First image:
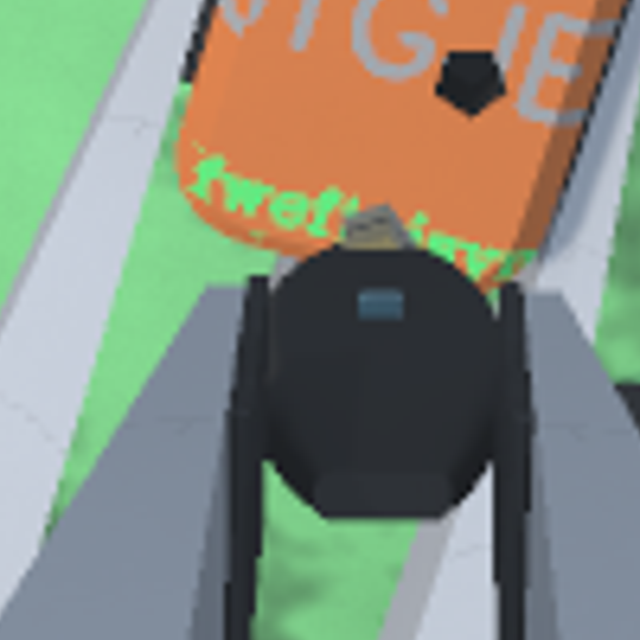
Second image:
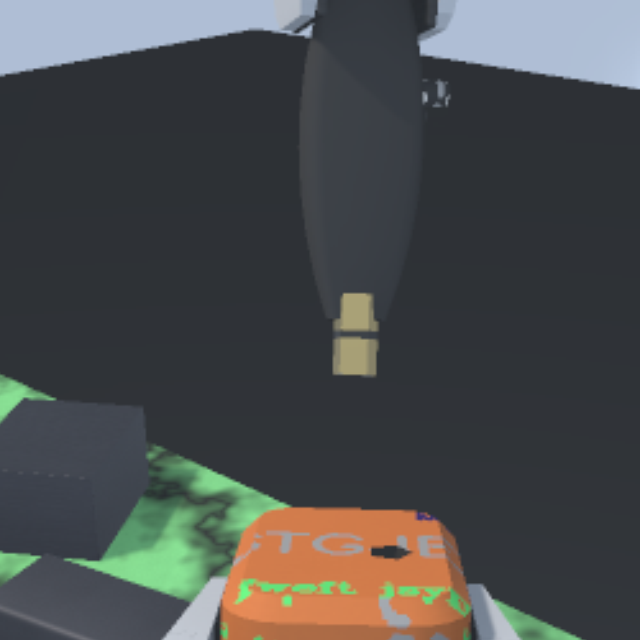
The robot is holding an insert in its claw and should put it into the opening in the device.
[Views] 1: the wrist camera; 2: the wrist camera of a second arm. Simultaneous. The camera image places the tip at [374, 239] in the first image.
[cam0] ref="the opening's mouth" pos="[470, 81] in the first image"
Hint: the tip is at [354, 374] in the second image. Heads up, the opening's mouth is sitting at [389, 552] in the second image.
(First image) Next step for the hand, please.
Tilt the insert's back end 2° left and 11° away from the camera, pivoting on its tip. Twist it 15° clockwise, as seen from its back end. Shift the insert 5.9 mm right and 2.6 mm toward the camera. Then slide it straight in.
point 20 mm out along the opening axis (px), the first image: [465, 191]
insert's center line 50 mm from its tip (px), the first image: [382, 480]
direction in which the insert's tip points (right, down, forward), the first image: [-0.07, -0.11, 0.99]
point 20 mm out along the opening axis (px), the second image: [395, 395]
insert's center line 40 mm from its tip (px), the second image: [364, 45]
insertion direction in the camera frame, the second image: [-0.04, 0.99, 0.14]
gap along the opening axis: 23.1 mm
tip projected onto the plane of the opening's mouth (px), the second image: [348, 560]
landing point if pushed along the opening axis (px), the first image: [389, 108]
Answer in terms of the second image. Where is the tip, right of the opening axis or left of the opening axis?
left
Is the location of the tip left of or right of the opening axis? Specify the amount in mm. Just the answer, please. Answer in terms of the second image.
left, 5.1 mm
